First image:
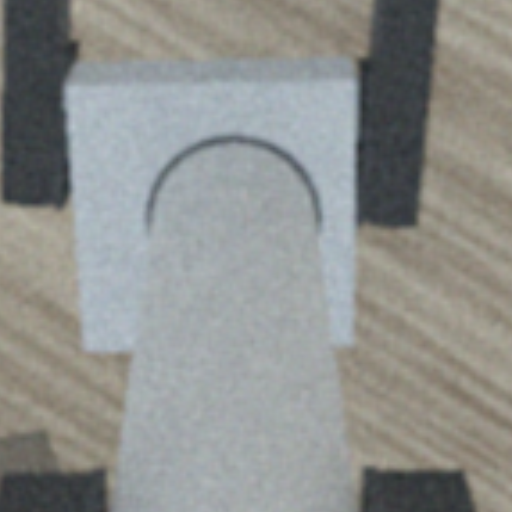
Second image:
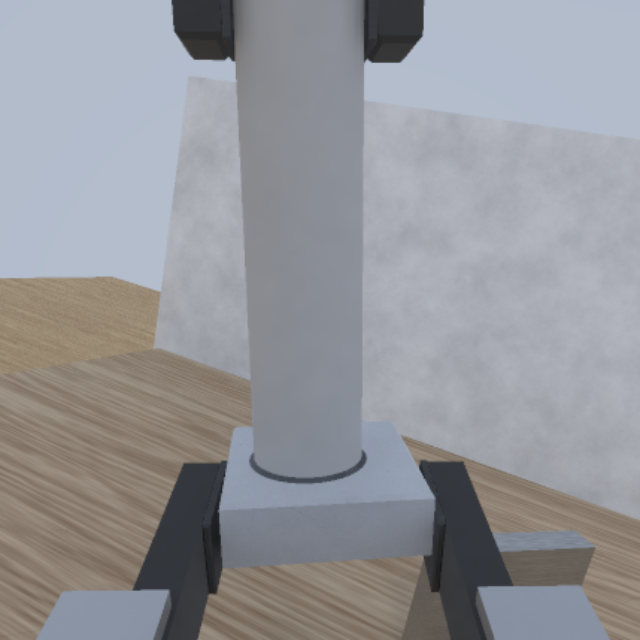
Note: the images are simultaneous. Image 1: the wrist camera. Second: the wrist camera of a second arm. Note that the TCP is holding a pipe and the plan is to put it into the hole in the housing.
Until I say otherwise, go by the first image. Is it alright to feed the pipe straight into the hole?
Yes. It's lined up and straight, so push it straight in.
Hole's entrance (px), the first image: (233, 218)
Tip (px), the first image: (233, 220)
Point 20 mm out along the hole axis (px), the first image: (233, 263)
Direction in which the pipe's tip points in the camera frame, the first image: [-0.02, -0.39, 0.92]
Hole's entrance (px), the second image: (308, 457)
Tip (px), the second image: (308, 454)
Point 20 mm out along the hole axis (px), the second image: (306, 386)
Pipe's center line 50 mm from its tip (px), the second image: (304, 265)
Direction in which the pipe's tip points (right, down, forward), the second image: [0.00, 0.96, 0.28]
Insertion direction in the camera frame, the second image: [0.00, 0.96, 0.28]
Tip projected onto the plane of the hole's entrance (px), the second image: (308, 457)
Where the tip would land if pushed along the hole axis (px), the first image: (233, 218)
